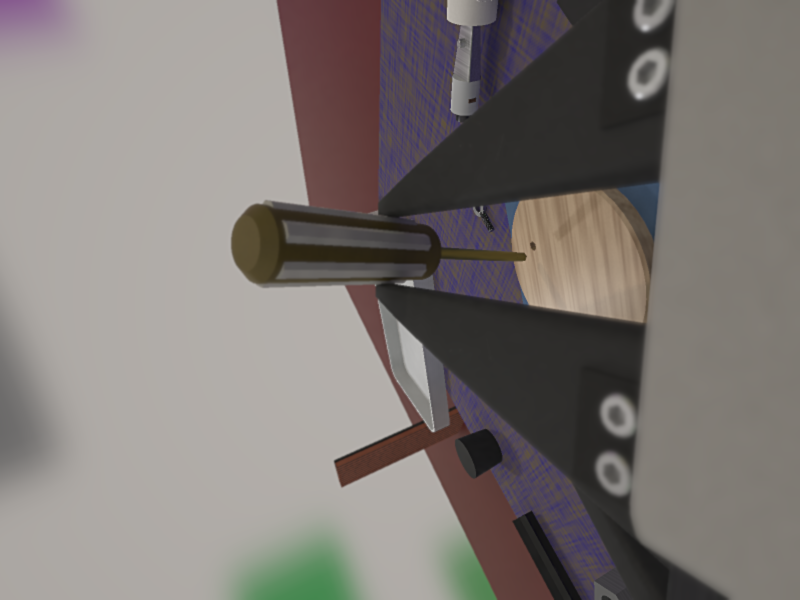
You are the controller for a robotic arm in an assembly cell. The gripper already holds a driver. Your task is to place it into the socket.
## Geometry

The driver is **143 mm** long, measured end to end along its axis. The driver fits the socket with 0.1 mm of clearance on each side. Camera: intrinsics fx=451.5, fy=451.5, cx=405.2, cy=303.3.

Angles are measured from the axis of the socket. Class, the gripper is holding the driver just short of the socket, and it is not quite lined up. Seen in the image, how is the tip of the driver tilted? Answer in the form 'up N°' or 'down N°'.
down 10°

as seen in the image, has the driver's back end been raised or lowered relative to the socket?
it's been raised.

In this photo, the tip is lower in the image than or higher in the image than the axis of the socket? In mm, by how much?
lower, 3.4 mm

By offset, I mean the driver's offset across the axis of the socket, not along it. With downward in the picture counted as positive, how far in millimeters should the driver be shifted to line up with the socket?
-3.4 mm
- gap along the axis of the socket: 10.2 mm

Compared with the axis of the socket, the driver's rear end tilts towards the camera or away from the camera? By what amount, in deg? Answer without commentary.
towards, 33°

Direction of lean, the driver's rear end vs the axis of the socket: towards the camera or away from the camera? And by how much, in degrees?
towards, 33°
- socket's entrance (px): [533, 246]
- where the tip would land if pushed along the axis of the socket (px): [540, 250]

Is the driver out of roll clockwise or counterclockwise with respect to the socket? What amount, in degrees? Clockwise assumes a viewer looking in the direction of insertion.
Hard to tell from this view: probably between 31° clockwise and 14° counterclockwise. I'd look again from closer, or from another side.

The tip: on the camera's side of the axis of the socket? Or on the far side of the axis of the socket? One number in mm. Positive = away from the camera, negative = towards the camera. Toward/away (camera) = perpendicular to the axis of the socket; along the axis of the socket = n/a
-4.5
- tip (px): [522, 257]
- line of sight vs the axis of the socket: 56°
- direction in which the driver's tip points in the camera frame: [0.66, -0.06, 0.75]
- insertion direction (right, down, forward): [0.90, -0.32, 0.28]
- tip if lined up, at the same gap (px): [515, 252]
